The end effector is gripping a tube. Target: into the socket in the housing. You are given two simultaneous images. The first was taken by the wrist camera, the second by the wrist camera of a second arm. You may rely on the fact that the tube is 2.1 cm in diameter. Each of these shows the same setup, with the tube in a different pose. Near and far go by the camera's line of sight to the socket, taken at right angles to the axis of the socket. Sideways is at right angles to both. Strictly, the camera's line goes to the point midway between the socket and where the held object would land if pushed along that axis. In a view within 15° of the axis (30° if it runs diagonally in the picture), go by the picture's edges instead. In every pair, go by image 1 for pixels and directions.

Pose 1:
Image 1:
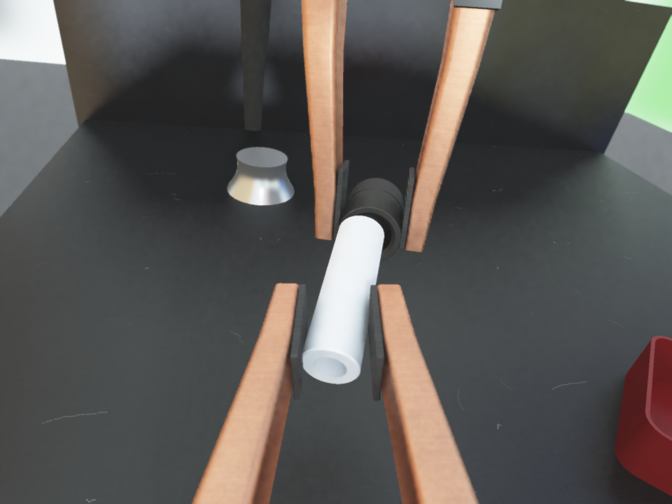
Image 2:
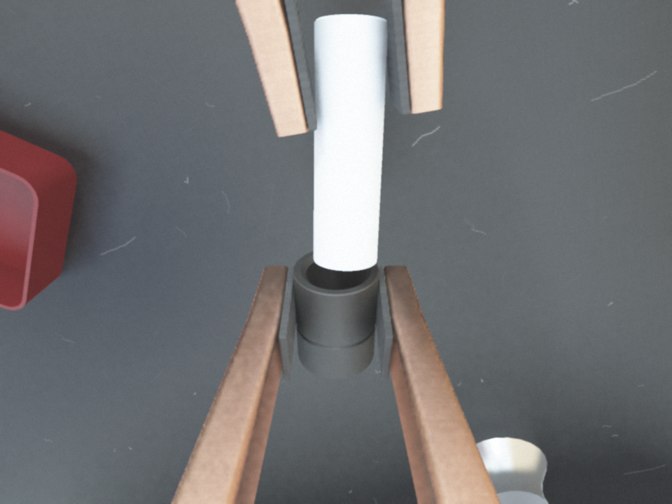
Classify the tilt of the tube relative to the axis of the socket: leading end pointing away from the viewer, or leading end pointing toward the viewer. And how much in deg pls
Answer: 13° toward

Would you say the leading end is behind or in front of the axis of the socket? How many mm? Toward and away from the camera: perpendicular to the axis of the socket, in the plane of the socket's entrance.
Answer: 4 mm in front

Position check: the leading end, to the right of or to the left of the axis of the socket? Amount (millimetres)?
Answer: 4 mm left

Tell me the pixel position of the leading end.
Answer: (361, 234)

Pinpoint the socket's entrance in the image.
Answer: (368, 236)

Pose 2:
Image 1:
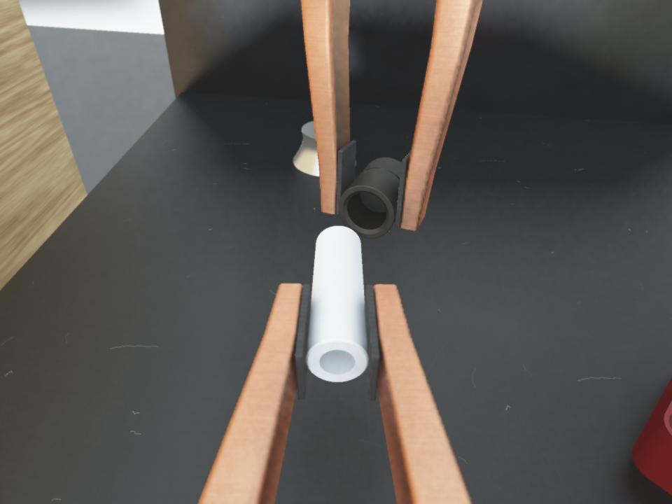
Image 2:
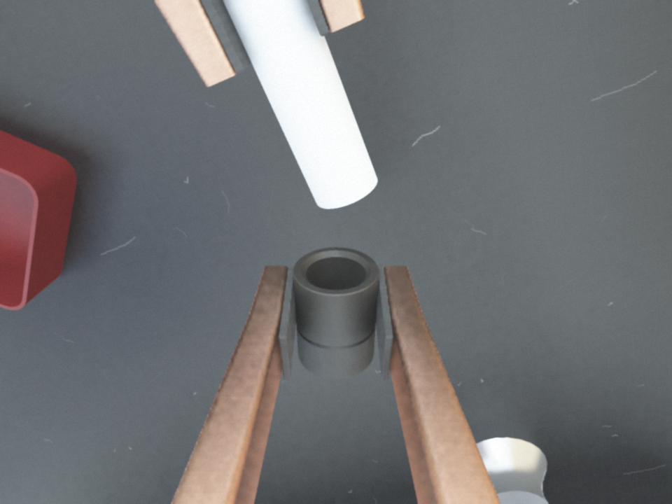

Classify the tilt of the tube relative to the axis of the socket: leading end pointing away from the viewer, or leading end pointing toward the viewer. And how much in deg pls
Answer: 11° away

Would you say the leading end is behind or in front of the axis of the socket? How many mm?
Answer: 4 mm behind

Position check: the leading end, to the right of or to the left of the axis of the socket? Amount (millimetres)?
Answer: 1 mm left

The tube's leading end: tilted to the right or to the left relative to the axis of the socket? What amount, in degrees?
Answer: 19° left

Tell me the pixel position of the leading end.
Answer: (338, 245)

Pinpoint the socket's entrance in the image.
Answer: (365, 213)

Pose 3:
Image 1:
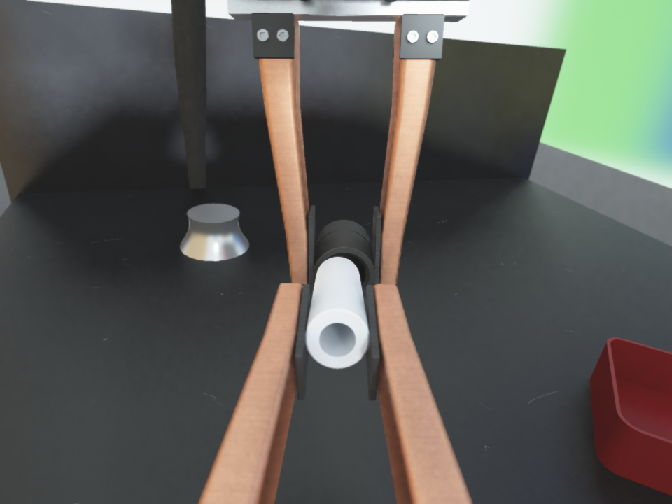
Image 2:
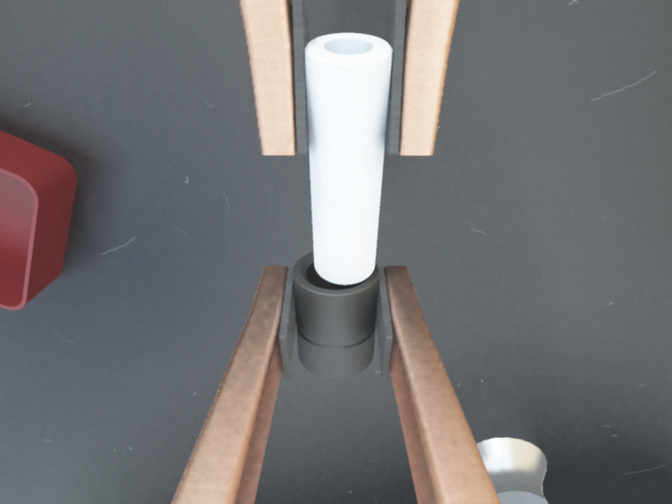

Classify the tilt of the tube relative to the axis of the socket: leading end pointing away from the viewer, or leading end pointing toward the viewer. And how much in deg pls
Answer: 11° away

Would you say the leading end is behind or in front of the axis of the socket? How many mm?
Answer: 0 mm

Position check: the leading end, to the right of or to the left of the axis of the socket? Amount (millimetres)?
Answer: 3 mm left

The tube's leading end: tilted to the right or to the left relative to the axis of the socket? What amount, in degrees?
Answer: 0°

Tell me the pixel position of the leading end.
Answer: (337, 278)

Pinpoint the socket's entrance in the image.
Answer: (344, 275)

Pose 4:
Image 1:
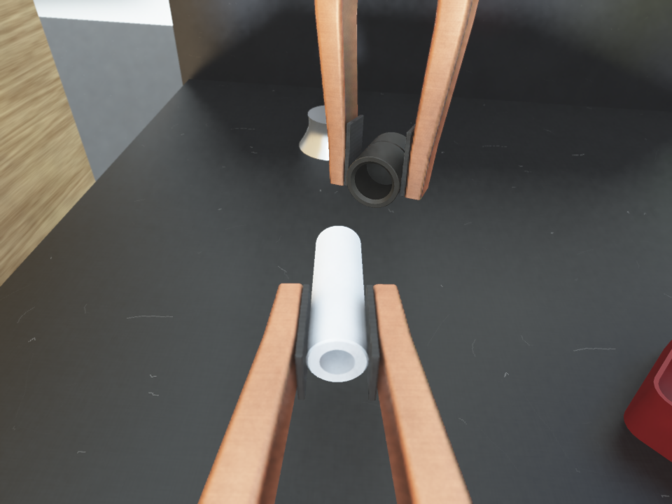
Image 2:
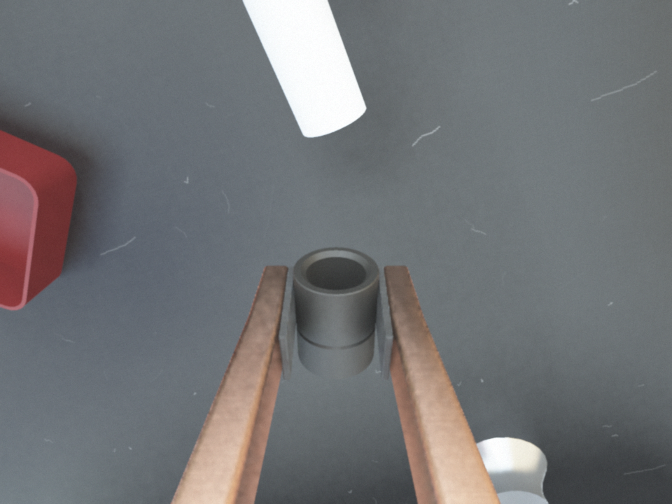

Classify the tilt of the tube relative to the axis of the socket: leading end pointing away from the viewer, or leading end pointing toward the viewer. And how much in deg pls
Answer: 12° away

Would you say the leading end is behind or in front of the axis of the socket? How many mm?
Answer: 8 mm behind

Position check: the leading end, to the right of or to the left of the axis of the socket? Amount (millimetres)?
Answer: 5 mm right

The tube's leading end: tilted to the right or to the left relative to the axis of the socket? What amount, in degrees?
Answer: 18° left

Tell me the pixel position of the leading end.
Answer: (338, 245)

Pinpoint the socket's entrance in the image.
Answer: (372, 183)

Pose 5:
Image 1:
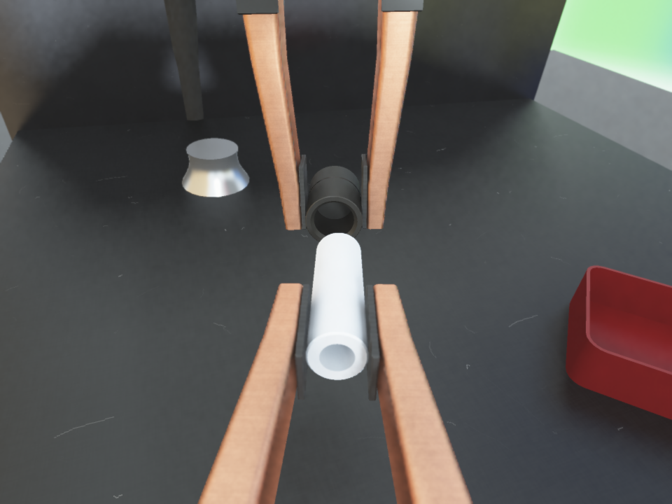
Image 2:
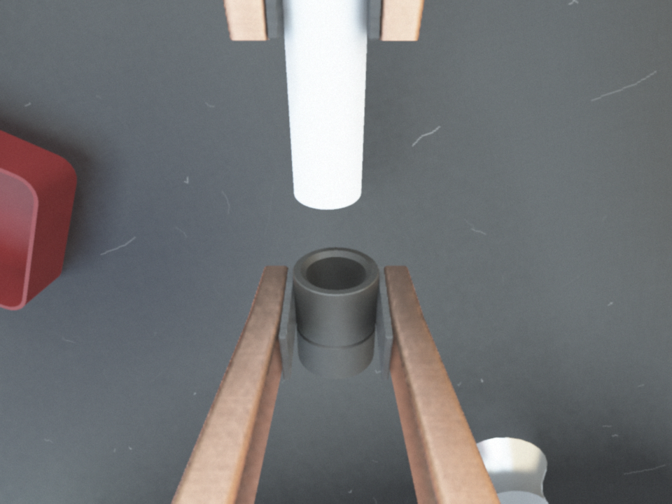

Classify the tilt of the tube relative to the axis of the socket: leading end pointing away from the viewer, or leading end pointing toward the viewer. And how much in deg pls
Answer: 5° away

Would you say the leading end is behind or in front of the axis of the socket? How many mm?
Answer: 0 mm

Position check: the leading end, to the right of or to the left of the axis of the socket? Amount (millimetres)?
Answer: 3 mm right

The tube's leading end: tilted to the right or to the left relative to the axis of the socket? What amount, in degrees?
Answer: 0°

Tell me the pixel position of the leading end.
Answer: (338, 252)

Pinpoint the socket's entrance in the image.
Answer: (333, 221)
